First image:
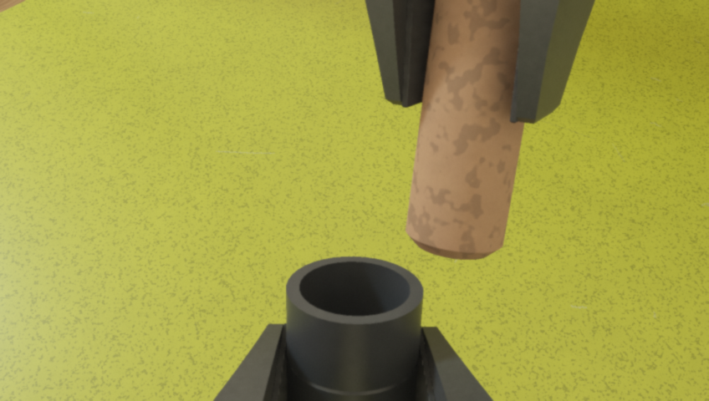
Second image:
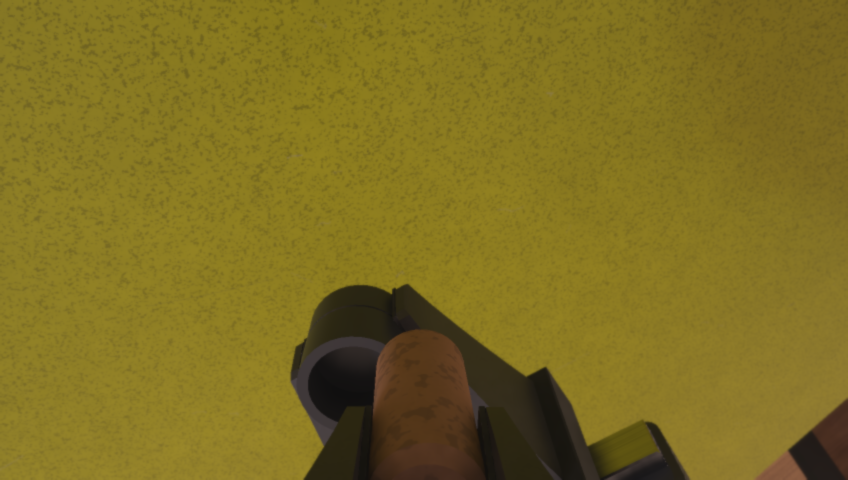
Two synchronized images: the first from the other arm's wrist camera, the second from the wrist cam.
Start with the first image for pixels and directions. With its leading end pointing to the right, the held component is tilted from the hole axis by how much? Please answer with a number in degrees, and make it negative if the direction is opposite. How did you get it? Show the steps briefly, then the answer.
Leading end at [452, 246]
30 mm back along its center line: [479, 69]
If it were straight, that would be at [469, 70]
The difference has a component of 11.8 px to the right
At about 6.44 px/mm, that's 11.8 / 6.44 = 1.8 mm
Its back end leans asin(1.8 / 30) = 3° that way, so its leading end points to the left
Final answer: -3
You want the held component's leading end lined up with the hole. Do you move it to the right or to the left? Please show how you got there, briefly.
Leading end at [452, 246], hole at [354, 286]
Gap along the axis ≈ 7.5 mm
Pushed straight in, it lands at [448, 285]
Its miss has a component of 93.3 px to the right
Scale that way ≈ 5.71 px/mm
Offset = 93.3 / 5.71 = 16.3 mm
Final answer: left
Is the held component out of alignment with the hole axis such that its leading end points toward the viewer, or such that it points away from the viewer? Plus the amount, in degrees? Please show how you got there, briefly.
If it were straight, the held component would be seen about 66° from end-on
It's seen about 72° from end-on
Its back end leans 72 - 66 = 6° away from the viewer, so its leading end points toward the viewer
Final answer: toward, 6°
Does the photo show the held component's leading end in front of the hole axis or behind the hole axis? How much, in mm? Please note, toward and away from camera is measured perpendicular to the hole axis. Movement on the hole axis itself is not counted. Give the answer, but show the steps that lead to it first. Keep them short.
The first image: leading end at [452, 246], hole at [354, 286]
The second image: leading end at [420, 365], hole at [354, 386]
Let g be the gap along the axis, d the offset away from the first image's camera, and s the offset to the right in the first image
s ≈ 16.3 mm
In the first image it looks 7.4 mm out along the axis: 0.88 g + 0.48 d - 0.04 s = 7.4
In the second image it looks -5.2 mm out along the axis: 0.57 g - 0.69 d - 0.45 s = -5.2
Solving: g = 7.5 mm, d = 3.1 mm
Final answer: behind, 3.1 mm
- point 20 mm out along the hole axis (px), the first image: [358, 177]
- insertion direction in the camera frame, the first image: [-0.03, 0.94, 0.35]
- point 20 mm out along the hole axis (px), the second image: [347, 451]
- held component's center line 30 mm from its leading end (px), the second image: [425, 453]
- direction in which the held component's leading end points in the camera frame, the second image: [-0.03, -0.27, 0.96]
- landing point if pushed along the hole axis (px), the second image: [419, 345]
